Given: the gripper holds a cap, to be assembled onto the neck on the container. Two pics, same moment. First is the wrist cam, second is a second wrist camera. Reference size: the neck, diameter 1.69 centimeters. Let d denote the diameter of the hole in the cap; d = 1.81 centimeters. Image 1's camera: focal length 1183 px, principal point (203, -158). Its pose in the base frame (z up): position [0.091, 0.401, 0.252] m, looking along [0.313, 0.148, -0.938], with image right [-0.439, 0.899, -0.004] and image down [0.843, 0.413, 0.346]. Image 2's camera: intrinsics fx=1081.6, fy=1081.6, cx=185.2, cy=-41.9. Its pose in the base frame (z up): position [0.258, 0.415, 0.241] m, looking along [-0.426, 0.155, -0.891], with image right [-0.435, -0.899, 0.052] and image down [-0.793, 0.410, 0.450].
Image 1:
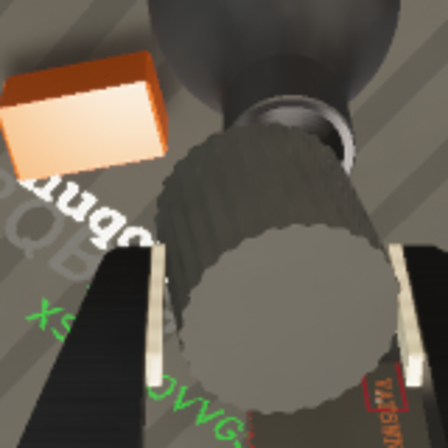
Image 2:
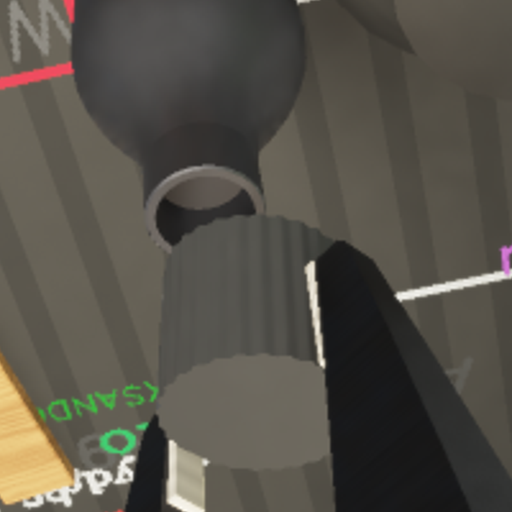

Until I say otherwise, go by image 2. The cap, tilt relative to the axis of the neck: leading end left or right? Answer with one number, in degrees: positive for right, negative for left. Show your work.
Leading end at (255, 275)
10 mm back along its center line: (257, 345)
If it were straight, that would be at (264, 336)
The difference has a component of 8.3 px left
At about 8.58 px/mm, that's 8.3 / 8.58 = 1.0 mm
Its back end leans asin(1.0 / 10) = 6° that way, so its leading end points right
So: 6

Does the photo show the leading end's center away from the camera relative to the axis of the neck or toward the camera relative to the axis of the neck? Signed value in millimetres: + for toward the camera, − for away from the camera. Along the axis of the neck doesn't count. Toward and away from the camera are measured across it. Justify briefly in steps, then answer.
Image 2: leading end at (255, 275), neck at (205, 216)
Image 1: leading end at (253, 209), neck at (290, 154)
Let g be the gap along the axis, d the offset away from image 2's camera, and s the offset to the right in image 2
s ≈ 5.5 mm
In image 2 it looks 7.7 mm out along the axis: 0.65 g + 0.76 d - 0.02 s = 7.7
In image 1 it looks 5.7 mm out along the axis: 0.58 g - 0.5 d - 0.64 s = 5.7
Solving: g = 14.2 mm, d = -1.9 mm
So: 1.9

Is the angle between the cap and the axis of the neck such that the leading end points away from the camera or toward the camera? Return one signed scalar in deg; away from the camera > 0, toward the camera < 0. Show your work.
Leading end at (255, 275)
10 mm back along its center line: (257, 345)
If it were straight, that would be at (264, 336)
The difference has a component of 9.3 px away from the camera
At about 6.25 px/mm, that's 9.3 / 6.25 = 1.5 mm
Its back end leans asin(1.5 / 10) = 9° that way, so its leading end points toward the camera
So: -9
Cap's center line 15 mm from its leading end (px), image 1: (284, 296)
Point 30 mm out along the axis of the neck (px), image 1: (309, 326)
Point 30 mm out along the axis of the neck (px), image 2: (223, 393)
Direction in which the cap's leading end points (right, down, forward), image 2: [0.03, -0.59, 0.81]
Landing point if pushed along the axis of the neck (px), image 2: (243, 200)
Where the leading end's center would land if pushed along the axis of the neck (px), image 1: (249, 137)

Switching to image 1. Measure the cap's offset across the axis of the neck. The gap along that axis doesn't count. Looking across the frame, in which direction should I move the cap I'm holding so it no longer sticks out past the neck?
To the right.

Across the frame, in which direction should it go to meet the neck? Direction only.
right

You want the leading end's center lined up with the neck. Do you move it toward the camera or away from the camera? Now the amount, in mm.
Away, 3.0 mm
